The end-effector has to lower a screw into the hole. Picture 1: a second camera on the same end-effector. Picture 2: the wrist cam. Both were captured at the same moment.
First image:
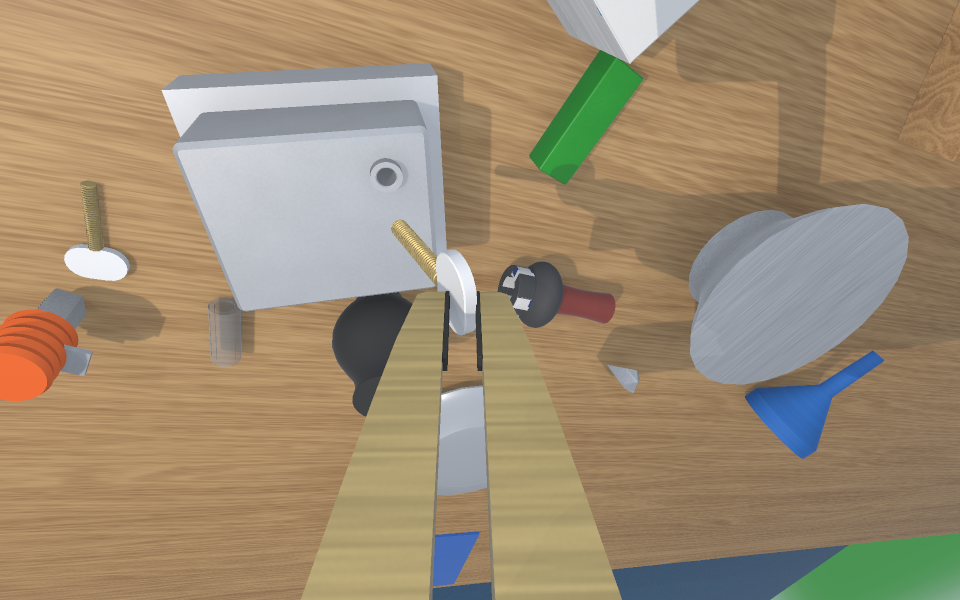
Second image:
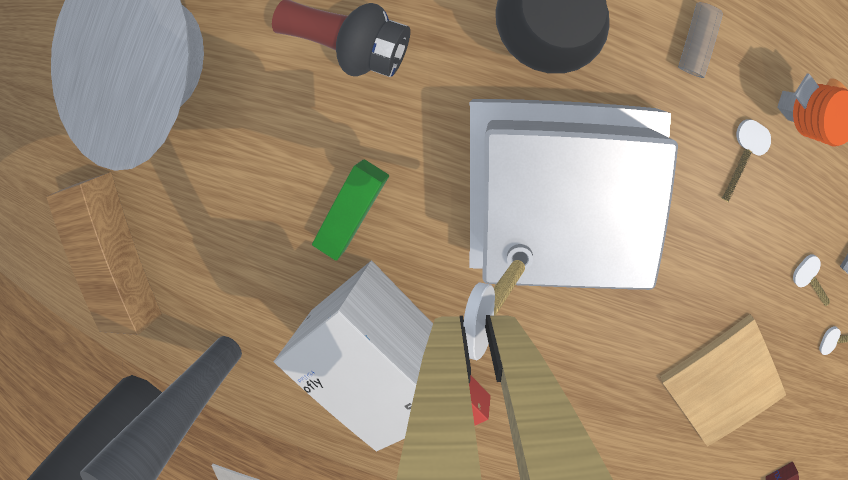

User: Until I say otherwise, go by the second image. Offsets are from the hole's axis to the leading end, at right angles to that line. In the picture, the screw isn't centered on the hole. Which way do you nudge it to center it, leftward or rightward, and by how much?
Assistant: Rightward, 1 mm
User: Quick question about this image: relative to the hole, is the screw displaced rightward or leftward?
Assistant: It's displaced leftward.
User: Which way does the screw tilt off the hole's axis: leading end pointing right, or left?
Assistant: right
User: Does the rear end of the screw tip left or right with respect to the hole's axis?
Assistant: left
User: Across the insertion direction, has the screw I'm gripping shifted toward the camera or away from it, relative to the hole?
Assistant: It has shifted toward the camera.
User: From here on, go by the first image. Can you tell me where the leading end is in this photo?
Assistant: x=398, y=227
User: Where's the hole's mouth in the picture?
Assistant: x=386, y=177
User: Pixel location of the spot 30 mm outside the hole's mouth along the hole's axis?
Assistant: x=393, y=225
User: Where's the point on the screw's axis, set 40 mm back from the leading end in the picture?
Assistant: x=465, y=305
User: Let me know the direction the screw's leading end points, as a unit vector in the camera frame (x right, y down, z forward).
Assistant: [-0.49, -0.54, 0.68]
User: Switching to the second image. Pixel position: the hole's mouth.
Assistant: x=520, y=259
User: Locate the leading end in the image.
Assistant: x=518, y=266
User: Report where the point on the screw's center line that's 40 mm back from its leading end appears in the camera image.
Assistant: x=472, y=332
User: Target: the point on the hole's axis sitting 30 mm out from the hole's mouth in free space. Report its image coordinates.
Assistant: x=522, y=300
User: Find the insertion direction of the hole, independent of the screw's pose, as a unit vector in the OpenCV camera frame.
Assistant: [0.19, -0.39, 0.90]
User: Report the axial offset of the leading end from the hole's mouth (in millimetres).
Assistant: 20 mm
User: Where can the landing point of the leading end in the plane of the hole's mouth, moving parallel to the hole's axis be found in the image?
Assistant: x=517, y=243
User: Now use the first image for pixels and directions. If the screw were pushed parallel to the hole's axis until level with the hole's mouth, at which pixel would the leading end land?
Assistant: x=394, y=196
